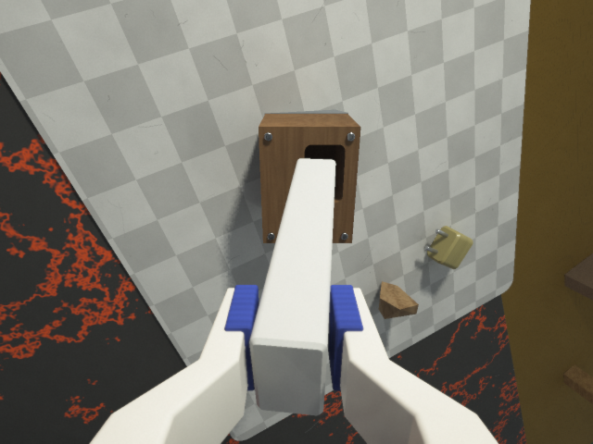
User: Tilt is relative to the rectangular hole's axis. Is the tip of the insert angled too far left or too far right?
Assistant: Too far right
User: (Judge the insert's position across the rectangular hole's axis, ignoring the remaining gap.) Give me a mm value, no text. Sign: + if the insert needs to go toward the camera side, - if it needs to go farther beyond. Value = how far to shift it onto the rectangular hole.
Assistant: -2.7
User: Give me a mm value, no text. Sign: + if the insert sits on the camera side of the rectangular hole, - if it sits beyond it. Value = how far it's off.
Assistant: 2.7
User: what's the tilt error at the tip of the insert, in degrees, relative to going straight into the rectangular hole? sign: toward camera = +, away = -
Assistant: +7°
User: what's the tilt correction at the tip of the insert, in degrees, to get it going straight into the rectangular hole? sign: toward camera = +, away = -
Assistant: -7°
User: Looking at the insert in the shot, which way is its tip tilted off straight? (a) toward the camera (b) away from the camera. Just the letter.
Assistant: a
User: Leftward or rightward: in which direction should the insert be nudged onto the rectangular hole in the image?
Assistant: Rightward
